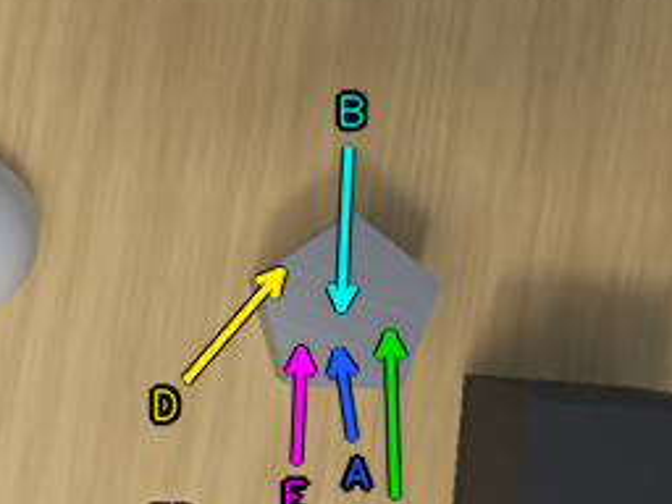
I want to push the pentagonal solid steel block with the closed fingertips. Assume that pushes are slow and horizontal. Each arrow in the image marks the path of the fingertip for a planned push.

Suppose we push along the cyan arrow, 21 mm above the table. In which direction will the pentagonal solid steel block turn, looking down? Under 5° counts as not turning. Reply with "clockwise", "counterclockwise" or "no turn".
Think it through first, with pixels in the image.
The push goes from (348, 149) to (341, 308).
In the image, it goes mostly down.
The center of mass is at (337, 309).
The push's line passes through the center of mass.
Pushing down, through the center of mass, slides it with almost no turn.
Answer: no turn
